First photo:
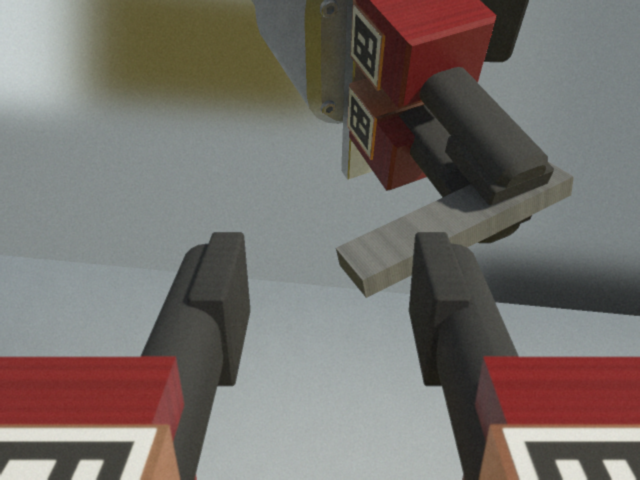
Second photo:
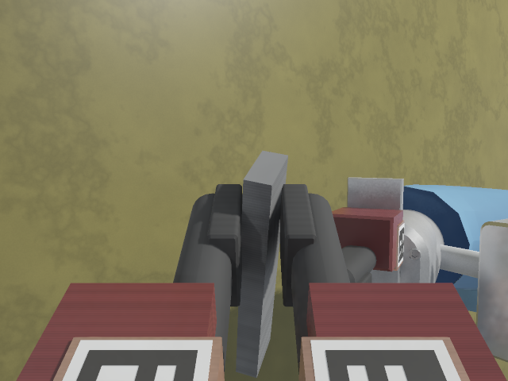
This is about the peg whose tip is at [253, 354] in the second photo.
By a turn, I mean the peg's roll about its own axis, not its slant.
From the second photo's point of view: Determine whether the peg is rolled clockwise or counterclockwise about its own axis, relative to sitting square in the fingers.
Clockwise
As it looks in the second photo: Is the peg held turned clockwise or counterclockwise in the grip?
Clockwise
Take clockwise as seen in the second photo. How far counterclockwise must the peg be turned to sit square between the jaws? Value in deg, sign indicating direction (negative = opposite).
16
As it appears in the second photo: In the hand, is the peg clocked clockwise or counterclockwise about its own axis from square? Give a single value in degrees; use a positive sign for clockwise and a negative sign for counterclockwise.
16
